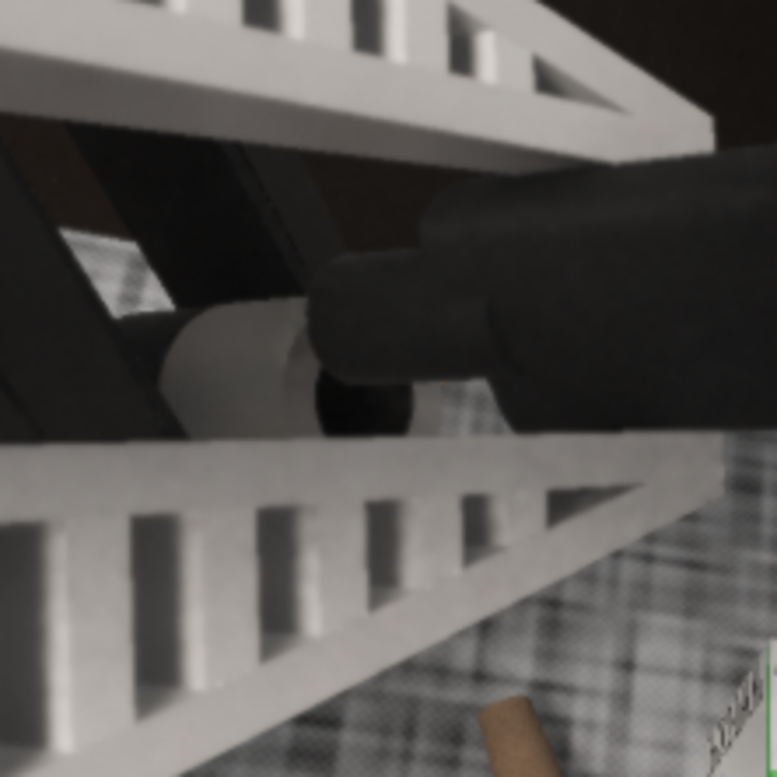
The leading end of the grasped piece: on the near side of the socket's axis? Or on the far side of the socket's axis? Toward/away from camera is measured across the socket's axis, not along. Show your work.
Tip at [350, 320], socket at [366, 398]
Gap along the axis ≈ 3.7 mm
Pushed straight in, it lands at [312, 323]
Its miss has a component of 47.8 px to the near side
Scale that way ≈ 11.17 px/mm
Offset = 47.8 / 11.17 = 4.3 mm
=> near side

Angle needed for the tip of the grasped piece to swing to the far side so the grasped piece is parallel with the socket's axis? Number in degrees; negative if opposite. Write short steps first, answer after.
Tip at [350, 320]
30 mm back along its center line: [734, 294]
If it were straight, that would be at [713, 291]
The difference has a component of 21.9 px to the far side
At about 10.33 px/mm, that's 21.9 / 10.33 = 2.1 mm
Its rear end leans asin(2.1 / 30) = 4° that way, so its tip points to the near side
=> +4
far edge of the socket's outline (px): [412, 394]
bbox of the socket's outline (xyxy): [316, 334, 412, 462]
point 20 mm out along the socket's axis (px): [585, 389]
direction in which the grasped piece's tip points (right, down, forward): [-0.86, 0.02, 0.52]
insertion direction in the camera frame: [-0.82, 0.02, 0.57]
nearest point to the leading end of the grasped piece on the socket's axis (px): [403, 397]
